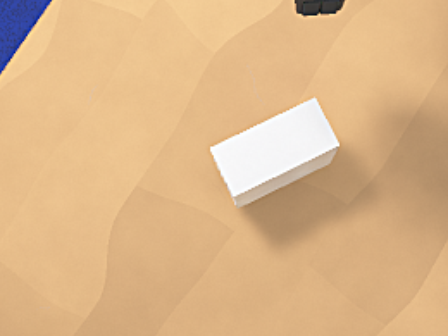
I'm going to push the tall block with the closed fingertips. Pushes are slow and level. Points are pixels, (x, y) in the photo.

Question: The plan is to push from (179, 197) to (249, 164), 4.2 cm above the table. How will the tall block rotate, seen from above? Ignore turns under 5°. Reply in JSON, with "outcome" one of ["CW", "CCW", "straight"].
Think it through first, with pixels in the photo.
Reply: In the photo, it goes mostly right.
The center of mass is at (273, 156).
The push's line passes through the center of mass.
Pushing right, through the center of mass, slides it with almost no turn.
Answer: {"outcome": "straight"}
